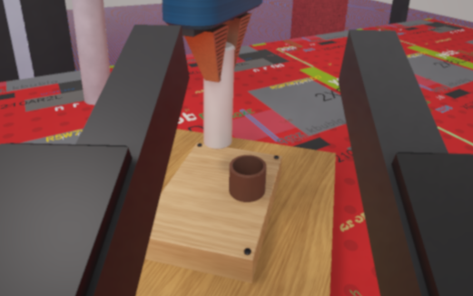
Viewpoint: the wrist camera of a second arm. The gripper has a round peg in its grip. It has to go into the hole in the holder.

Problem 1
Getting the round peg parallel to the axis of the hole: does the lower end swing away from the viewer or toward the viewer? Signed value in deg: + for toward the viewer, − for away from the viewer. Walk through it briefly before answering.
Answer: Lower end at (217, 142)
50 mm back along its center line: (218, 96)
If it were straight, that would be at (217, 97)
The difference has a component of 0.9 px away from the viewer
At about 0.46 px/mm, that's 0.9 / 0.46 = 2.0 mm
Its top leans asin(2.0 / 50) = 2° that way, so its lower end points toward the viewer
Answer: -2
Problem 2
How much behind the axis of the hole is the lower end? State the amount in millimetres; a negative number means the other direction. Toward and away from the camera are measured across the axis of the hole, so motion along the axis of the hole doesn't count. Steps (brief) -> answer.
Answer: Lower end at (217, 142), hole at (247, 165)
Gap along the axis ≈ 1.9 mm
Pushed straight in, it lands at (217, 144)
Its miss has a component of 21.1 px away from the viewer
Scale that way ≈ 0.61 px/mm
Offset = 21.1 / 0.61 = 34.6 mm
Answer: 34.6
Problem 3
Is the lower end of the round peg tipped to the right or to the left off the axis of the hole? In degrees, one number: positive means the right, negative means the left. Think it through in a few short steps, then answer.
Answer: Lower end at (217, 142)
50 mm back along its center line: (218, 96)
If it were straight, that would be at (217, 97)
The difference has a component of 0.7 px to the right
At about 1.06 px/mm, that's 0.7 / 1.06 = 0.7 mm
Its top leans asin(0.7 / 50) = 1° that way, so its lower end points to the left
Answer: -1
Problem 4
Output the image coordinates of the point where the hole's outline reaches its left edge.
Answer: (232, 165)
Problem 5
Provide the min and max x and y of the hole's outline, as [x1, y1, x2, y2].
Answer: [232, 156, 263, 175]
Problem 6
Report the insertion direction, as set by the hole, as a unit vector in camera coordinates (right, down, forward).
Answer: [-0.04, 0.94, 0.34]
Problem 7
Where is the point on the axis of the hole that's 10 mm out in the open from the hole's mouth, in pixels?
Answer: (248, 156)
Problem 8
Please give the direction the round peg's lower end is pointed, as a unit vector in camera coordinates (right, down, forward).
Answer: [-0.05, 0.95, 0.31]
